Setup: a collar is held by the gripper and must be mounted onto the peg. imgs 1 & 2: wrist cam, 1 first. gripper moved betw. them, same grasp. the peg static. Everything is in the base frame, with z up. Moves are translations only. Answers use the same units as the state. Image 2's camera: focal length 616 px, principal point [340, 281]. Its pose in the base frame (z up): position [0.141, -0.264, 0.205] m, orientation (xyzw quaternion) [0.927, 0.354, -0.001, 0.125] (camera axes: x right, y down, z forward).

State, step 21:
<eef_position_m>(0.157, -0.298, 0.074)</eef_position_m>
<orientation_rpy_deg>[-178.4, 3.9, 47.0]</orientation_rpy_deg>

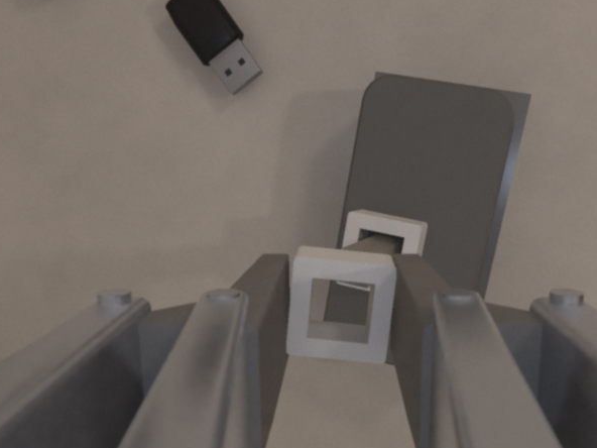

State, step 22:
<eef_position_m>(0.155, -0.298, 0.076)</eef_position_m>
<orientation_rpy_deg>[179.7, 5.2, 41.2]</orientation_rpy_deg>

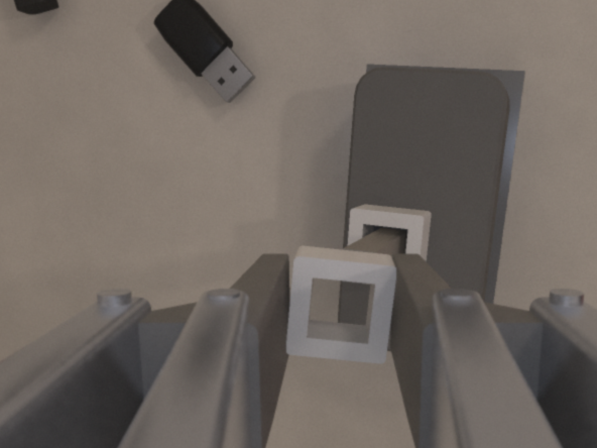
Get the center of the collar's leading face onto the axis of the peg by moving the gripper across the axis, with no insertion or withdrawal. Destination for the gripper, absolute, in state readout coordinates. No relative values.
(0.153, -0.294, 0.076)

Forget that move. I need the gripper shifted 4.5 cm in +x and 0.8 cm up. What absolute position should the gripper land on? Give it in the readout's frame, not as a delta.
(0.200, -0.298, 0.084)
